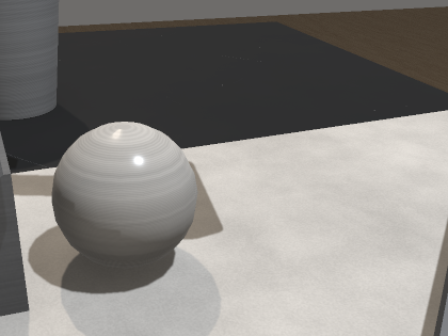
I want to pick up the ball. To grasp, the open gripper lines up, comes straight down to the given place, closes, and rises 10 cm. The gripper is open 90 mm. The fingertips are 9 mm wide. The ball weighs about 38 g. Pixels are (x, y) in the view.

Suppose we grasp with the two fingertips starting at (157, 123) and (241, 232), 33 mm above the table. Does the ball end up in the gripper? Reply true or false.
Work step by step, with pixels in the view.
Way in: clear.
The fingers overlap it by 8 mm from their tips.
They meet a corner or a slope.
That's too steep for friction to hold.
Answer: false
